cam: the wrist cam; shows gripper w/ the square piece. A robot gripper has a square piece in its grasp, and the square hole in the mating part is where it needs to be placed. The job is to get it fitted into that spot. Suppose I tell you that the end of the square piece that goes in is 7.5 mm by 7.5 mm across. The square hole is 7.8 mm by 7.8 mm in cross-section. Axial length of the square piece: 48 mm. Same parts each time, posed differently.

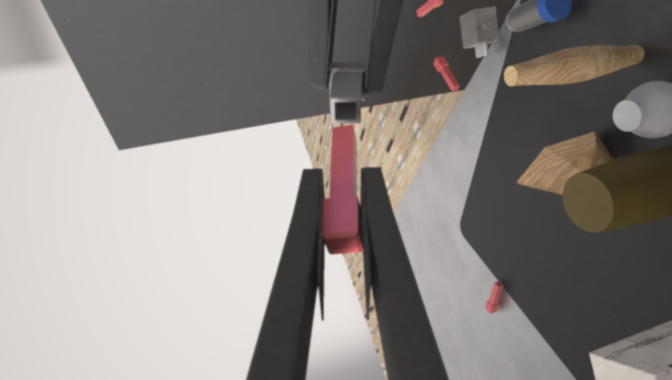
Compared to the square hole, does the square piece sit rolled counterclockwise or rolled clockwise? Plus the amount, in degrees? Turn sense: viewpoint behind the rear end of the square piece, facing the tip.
counterclockwise, 9°

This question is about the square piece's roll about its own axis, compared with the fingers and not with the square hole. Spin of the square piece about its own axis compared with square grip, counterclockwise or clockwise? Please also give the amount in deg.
counterclockwise, 10°

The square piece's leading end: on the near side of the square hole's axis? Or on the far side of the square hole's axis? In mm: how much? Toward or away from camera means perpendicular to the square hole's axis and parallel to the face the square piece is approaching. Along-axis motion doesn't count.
far side, 3.6 mm

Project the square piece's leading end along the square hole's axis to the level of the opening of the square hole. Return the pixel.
[345, 119]

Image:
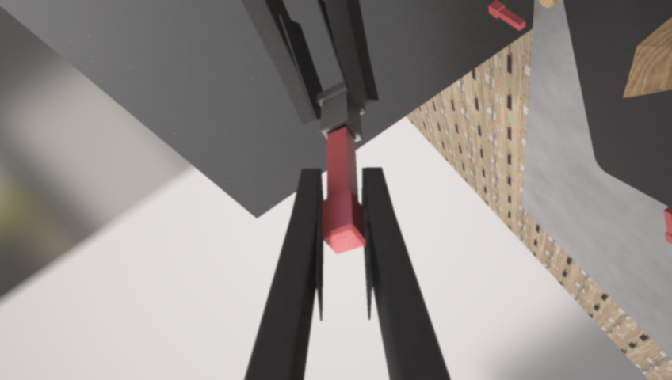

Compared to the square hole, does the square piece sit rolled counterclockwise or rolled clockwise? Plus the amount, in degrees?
clockwise, 3°

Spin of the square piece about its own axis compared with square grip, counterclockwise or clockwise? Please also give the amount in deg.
counterclockwise, 26°

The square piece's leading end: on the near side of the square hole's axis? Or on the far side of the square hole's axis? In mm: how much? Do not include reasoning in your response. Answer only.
near side, 0.1 mm

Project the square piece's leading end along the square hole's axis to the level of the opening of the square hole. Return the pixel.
[341, 135]

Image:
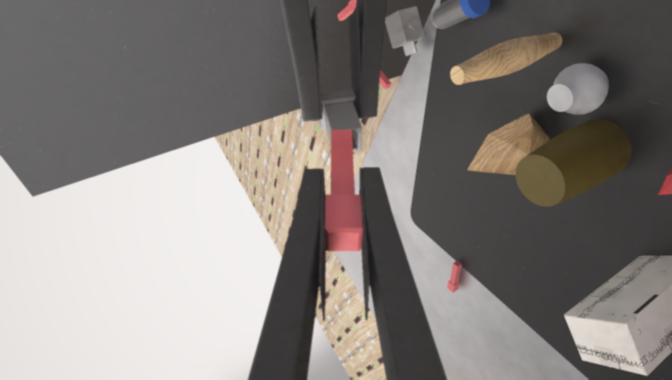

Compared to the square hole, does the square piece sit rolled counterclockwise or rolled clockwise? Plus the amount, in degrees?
clockwise, 2°

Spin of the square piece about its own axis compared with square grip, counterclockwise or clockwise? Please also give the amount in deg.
clockwise, 2°

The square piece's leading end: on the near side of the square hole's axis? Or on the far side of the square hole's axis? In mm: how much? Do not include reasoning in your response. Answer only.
near side, 4.6 mm

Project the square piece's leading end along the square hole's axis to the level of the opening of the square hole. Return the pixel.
[340, 134]

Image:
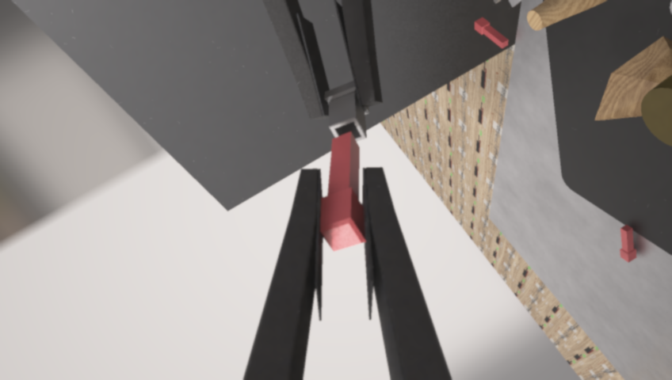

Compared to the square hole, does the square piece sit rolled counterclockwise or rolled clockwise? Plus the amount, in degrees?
counterclockwise, 2°

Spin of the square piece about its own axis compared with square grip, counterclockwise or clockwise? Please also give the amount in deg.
counterclockwise, 25°

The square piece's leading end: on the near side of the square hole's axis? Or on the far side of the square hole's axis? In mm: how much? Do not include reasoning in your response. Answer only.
near side, 3.0 mm

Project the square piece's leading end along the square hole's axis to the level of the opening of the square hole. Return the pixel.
[345, 126]

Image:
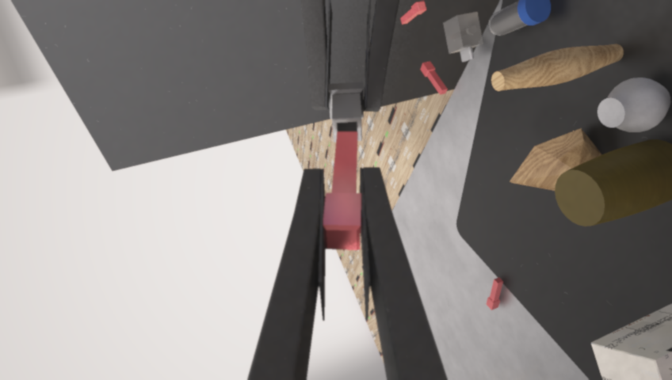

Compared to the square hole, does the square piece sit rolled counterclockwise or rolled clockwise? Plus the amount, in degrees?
clockwise, 2°

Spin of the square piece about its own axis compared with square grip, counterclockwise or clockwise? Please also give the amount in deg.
0°

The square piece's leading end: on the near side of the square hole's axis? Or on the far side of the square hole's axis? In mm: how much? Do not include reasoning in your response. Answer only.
near side, 3.5 mm

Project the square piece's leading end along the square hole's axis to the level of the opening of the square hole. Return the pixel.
[346, 123]

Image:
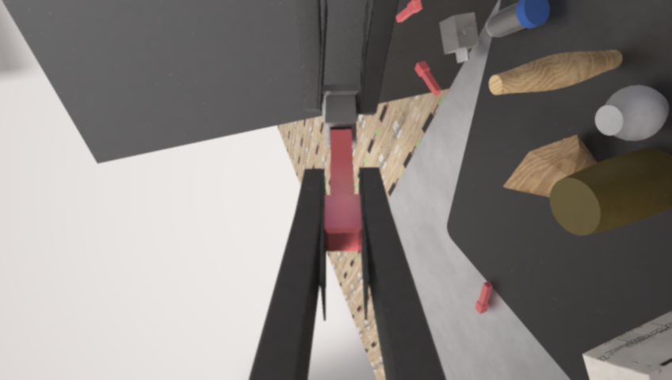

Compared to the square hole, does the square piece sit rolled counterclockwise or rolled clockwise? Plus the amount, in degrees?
0°

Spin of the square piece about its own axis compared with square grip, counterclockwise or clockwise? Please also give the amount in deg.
0°

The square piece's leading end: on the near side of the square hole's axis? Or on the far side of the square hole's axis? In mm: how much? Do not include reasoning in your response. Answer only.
0.0 mm

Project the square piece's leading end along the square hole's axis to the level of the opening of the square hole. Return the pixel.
[341, 135]

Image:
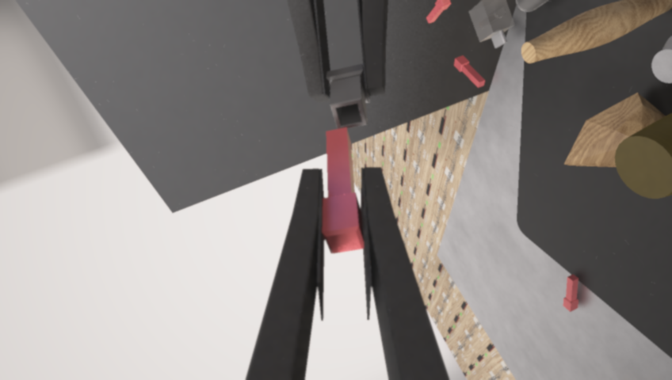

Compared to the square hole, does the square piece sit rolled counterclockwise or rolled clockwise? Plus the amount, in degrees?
clockwise, 1°

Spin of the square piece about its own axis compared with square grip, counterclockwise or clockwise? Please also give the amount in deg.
counterclockwise, 12°

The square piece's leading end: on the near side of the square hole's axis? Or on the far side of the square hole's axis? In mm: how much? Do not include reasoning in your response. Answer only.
far side, 7.0 mm

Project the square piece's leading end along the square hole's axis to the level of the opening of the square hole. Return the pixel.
[338, 131]
